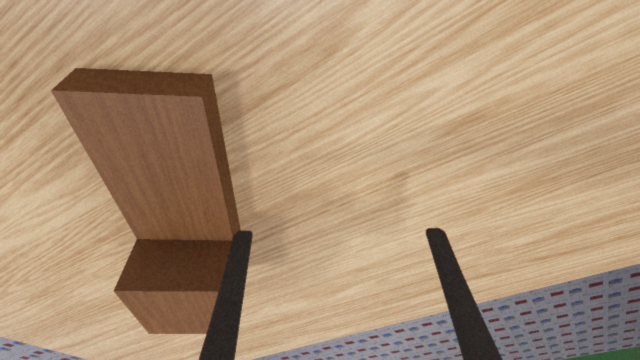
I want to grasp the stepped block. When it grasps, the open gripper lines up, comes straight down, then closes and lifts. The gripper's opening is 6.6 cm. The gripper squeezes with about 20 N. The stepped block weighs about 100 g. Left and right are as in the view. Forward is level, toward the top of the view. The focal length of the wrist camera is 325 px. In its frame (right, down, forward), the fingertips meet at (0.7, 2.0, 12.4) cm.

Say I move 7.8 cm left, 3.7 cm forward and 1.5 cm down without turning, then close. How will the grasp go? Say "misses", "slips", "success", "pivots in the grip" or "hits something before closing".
misses

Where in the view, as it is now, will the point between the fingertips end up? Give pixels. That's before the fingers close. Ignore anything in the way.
(103, 131)

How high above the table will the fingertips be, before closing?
2.5 cm

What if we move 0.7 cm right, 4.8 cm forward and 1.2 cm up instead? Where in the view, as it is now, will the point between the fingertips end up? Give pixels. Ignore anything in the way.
(377, 157)

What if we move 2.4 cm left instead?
(275, 233)

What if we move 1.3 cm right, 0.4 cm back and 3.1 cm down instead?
(364, 180)

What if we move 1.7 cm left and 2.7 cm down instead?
(296, 182)

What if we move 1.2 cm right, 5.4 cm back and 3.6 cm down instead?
(351, 235)

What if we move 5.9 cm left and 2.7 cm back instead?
(201, 271)

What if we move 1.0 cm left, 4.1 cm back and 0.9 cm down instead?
(314, 265)
